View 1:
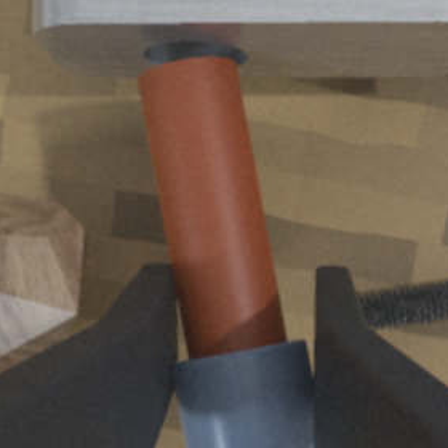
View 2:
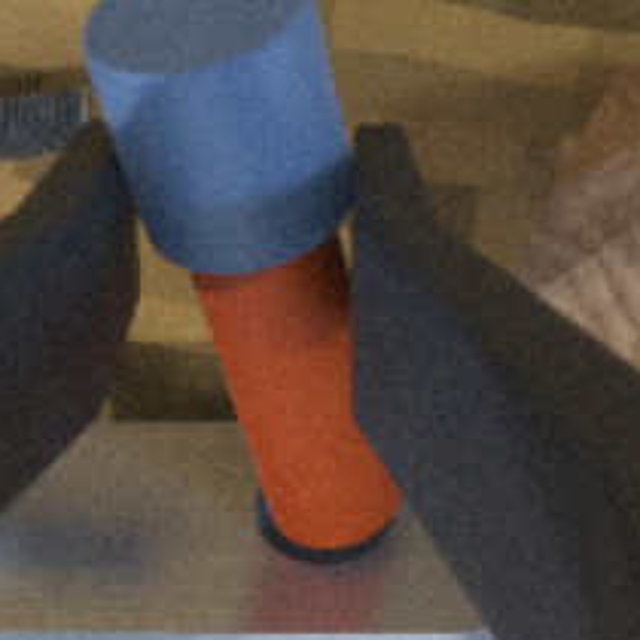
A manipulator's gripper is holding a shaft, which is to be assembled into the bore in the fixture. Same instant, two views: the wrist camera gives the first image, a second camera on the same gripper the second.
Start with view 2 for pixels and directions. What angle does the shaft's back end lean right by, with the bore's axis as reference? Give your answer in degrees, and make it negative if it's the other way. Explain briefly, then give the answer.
Tip at [334, 493]
50 mm back along its center line: [244, 182]
If it were straight, that would be at [329, 177]
The difference has a component of 85.4 px left
At about 9.65 px/mm, that's 85.4 / 9.65 = 8.8 mm
Its back end leans asin(8.8 / 50) = 10° that way, so its tip points right
Answer: -10

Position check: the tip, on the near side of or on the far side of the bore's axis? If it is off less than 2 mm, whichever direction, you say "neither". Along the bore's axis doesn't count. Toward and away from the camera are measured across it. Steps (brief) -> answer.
View 2: tip at [334, 493], bore at [324, 507]
View 1: tip at [187, 73], bore at [195, 56]
Let g be the gap along the axis, d the offset away from view 2's camera, and s the offset to the right in view 2
s ≈ 1.4 mm
In view 2 it looks 1.6 mm out along the axis: 0.64 g + 0.77 d = 1.6
In view 1 it looks 2.7 mm out along the axis: 0.96 g + 0.26 d + 0.04 s = 2.7
Solving: g = 2.8 mm, d = -0.3 mm
Answer: neither
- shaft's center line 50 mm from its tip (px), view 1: [241, 368]
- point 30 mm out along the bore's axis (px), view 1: [196, 236]
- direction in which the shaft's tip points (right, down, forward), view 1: [-0.18, -0.98, 0.02]
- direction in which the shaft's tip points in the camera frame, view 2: [0.19, 0.77, 0.61]
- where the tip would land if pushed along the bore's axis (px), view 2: [335, 508]
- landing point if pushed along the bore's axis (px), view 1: [187, 56]
